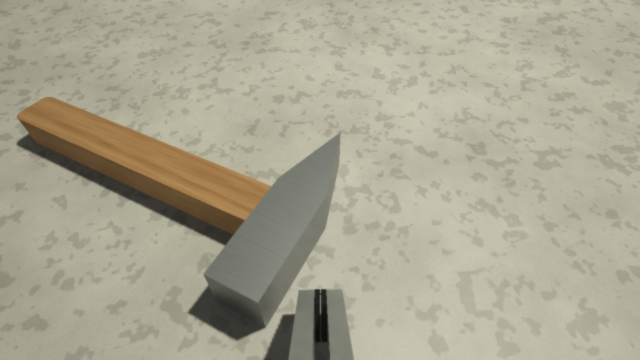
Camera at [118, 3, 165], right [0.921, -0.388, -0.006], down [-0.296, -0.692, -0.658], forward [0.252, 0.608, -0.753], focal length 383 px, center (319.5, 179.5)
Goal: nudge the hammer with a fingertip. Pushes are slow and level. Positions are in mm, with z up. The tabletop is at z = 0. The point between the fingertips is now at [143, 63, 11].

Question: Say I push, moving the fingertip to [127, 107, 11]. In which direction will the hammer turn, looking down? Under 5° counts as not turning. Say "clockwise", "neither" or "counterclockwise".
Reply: clockwise

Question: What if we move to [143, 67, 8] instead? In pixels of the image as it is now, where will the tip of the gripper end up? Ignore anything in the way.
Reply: [317, 302]

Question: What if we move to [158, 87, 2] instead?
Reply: [329, 258]

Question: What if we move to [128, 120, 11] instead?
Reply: [248, 217]

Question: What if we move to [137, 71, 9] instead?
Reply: [300, 297]

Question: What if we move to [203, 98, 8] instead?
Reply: [402, 205]
